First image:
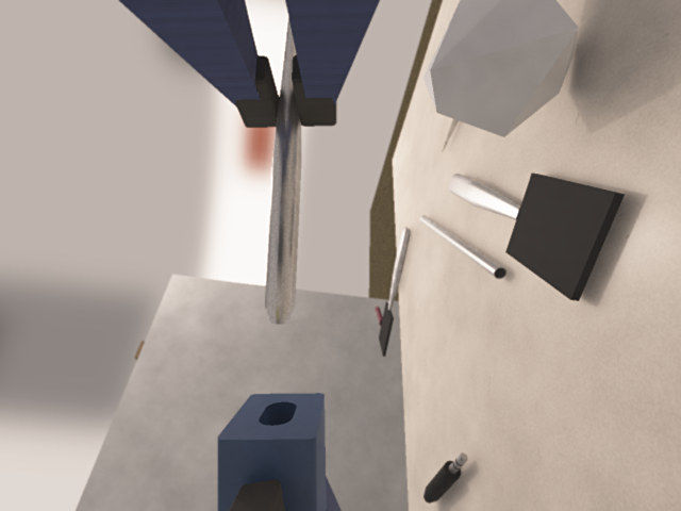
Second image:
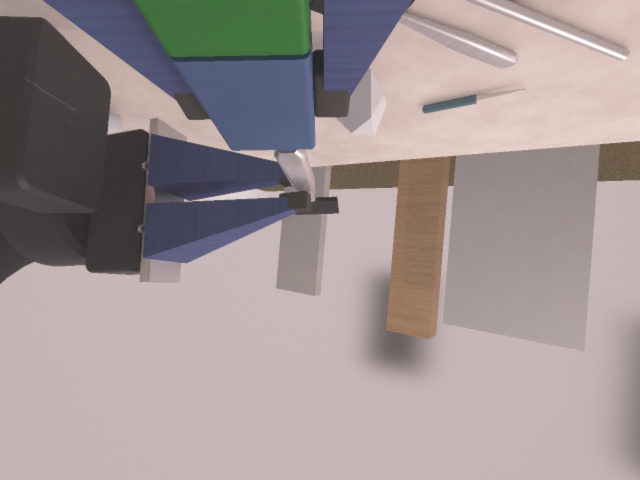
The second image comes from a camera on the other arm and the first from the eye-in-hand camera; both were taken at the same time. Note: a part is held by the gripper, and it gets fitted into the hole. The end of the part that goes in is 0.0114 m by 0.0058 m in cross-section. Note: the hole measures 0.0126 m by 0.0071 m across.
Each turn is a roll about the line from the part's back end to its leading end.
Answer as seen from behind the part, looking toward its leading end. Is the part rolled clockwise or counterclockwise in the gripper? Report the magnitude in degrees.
0 deg
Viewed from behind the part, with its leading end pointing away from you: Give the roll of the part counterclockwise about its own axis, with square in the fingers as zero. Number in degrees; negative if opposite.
0
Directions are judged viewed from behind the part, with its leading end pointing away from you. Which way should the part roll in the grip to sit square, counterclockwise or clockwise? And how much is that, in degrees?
0 deg
